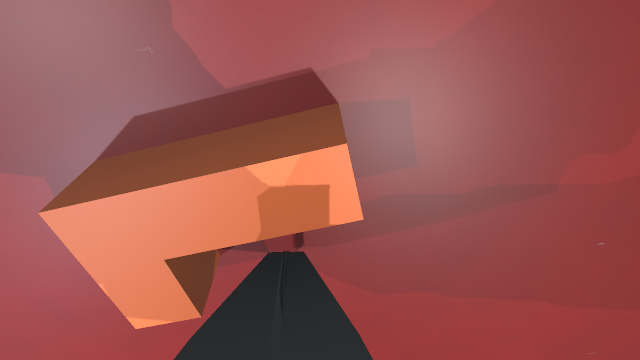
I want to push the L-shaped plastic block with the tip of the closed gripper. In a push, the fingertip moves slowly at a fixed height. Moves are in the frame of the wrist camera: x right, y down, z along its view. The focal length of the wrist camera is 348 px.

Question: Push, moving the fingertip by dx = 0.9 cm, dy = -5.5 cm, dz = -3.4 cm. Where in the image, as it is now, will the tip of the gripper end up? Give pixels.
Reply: [310, 83]

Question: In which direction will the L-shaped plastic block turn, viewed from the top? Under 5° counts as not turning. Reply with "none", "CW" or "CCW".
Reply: CCW
